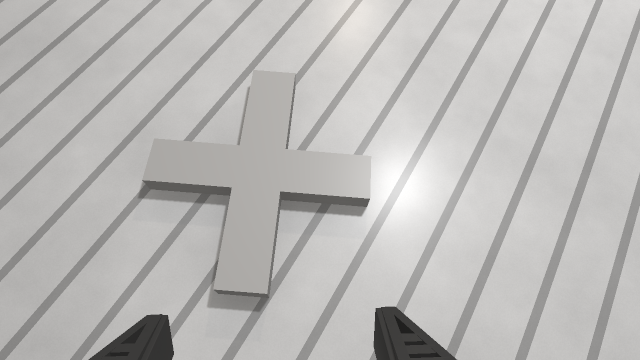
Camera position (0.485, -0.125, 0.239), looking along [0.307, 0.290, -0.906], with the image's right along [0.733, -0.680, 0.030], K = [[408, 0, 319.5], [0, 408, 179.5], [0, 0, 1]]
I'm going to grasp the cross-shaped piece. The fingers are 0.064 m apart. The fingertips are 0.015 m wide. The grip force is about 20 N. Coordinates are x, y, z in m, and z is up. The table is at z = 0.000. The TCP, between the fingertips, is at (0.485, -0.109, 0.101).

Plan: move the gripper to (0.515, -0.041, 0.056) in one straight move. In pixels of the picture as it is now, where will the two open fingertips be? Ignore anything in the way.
(170, 188) and (302, 185)

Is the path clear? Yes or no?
Yes
